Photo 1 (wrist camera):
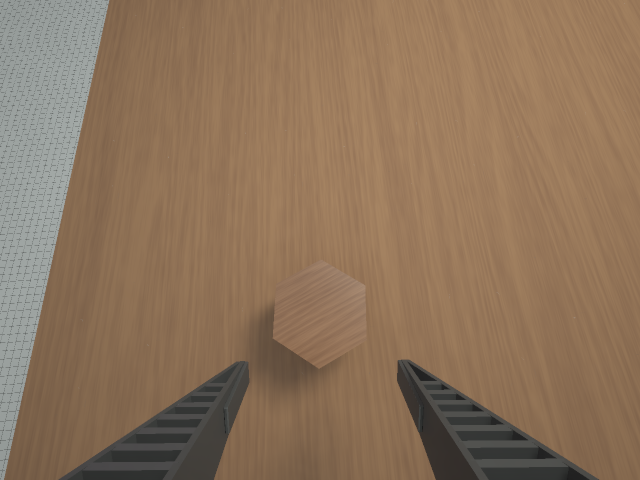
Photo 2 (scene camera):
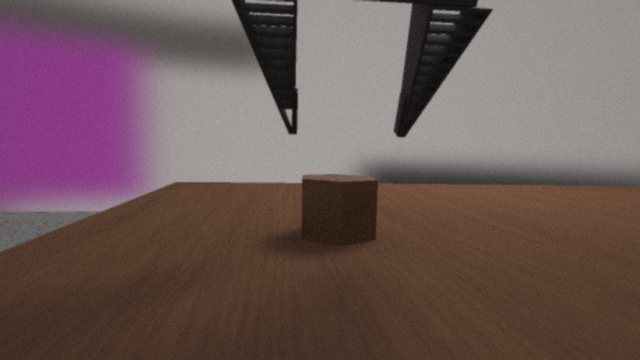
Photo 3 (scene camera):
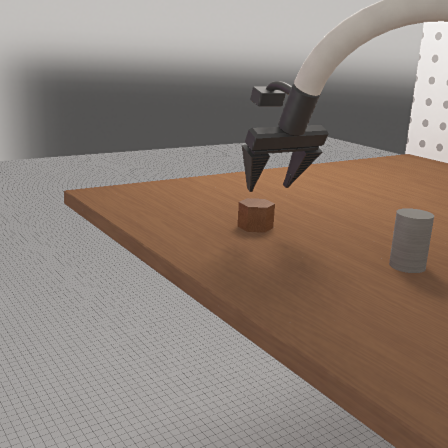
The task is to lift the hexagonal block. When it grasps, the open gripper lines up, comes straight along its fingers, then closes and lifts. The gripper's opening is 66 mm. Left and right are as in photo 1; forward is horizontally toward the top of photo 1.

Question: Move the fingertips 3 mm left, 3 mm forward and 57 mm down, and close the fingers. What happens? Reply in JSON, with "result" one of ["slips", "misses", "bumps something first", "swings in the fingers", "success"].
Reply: {"result": "slips"}

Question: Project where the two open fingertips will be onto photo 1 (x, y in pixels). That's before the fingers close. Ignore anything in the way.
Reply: (267, 350) and (369, 349)

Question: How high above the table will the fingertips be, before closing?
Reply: 19 mm

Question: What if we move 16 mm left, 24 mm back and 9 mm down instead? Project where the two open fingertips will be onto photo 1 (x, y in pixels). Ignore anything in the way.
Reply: (214, 425) and (360, 424)

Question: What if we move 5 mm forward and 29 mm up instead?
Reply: (228, 372) and (418, 370)

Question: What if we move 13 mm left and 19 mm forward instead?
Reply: (224, 326) and (365, 324)

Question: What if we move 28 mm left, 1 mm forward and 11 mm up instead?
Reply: (173, 374) and (334, 373)
